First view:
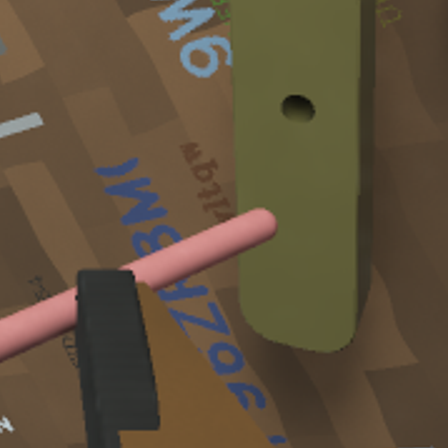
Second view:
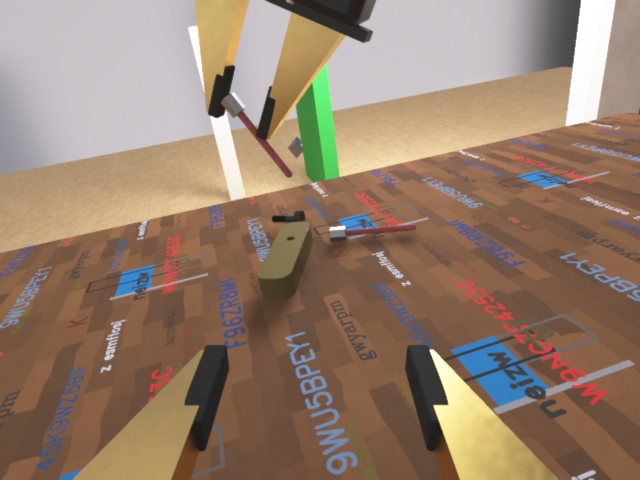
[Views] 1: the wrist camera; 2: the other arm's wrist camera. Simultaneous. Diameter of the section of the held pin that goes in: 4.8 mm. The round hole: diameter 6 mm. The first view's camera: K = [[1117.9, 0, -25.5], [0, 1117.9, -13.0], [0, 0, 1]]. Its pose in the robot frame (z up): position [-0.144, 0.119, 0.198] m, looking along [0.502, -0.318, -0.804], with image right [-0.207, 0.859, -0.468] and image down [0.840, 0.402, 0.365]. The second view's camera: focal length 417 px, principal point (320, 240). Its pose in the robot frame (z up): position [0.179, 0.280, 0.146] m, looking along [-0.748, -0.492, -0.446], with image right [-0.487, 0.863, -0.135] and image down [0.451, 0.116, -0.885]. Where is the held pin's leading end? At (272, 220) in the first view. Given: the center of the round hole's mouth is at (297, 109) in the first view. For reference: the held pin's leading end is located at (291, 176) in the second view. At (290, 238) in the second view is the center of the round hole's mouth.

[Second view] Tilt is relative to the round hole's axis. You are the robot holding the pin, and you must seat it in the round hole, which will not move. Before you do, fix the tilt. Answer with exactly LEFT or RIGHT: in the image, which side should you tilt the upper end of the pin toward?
RIGHT
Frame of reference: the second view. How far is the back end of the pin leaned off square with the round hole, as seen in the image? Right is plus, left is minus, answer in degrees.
-29°
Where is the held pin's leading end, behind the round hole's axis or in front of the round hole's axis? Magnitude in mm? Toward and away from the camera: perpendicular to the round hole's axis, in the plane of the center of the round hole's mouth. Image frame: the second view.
3.4 mm behind
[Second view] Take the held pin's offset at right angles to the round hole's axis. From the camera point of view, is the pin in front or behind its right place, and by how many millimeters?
Behind, 3.4 mm
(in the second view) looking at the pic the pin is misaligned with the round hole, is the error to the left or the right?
to the right
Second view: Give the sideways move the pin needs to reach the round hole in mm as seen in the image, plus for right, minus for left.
-8.0 mm
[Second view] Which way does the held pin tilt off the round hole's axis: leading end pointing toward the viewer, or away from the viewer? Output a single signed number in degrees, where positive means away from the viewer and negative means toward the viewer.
-12
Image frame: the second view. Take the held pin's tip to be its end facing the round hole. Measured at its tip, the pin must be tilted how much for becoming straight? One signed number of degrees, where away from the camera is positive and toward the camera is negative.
+12°
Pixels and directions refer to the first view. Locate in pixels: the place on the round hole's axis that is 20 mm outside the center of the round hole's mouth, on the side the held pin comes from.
(269, 163)
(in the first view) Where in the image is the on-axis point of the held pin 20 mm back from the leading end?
(164, 268)
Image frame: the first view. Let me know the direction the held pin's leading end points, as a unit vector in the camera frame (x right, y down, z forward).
[0.86, -0.23, 0.46]
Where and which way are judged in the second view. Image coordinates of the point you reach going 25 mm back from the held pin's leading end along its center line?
(267, 147)
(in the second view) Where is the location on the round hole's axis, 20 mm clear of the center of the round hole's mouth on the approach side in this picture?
(285, 213)
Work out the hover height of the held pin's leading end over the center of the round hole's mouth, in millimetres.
44.2
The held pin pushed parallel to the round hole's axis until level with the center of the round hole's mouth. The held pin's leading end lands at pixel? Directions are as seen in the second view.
(301, 234)
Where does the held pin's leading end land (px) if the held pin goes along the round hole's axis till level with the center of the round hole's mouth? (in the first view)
(336, 86)
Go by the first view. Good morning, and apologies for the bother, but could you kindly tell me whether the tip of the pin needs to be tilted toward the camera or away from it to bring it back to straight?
Away
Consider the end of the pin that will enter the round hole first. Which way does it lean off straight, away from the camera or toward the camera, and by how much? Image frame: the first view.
Toward the camera, 10°
